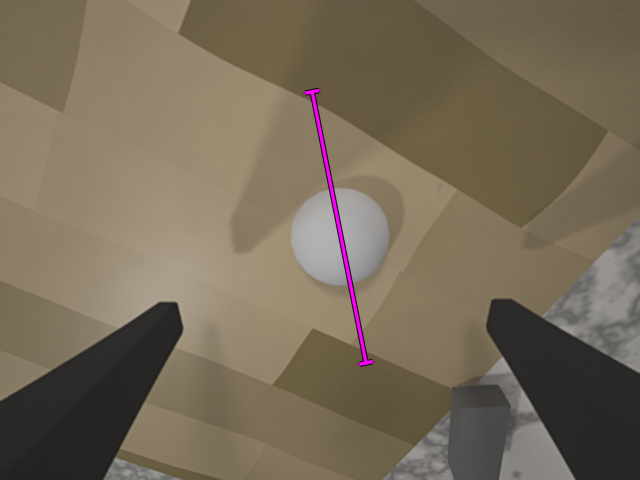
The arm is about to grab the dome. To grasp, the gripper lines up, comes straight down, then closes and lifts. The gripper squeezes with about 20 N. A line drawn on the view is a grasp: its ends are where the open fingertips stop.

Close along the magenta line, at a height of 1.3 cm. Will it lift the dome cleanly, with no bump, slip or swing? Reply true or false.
false
